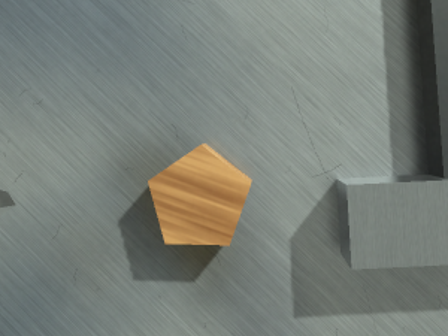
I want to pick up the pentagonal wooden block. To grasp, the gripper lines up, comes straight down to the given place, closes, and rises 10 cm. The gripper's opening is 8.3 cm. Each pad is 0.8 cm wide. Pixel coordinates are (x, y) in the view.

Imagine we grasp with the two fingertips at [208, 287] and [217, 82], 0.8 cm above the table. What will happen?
It's held firmly, and lifts cleanly.
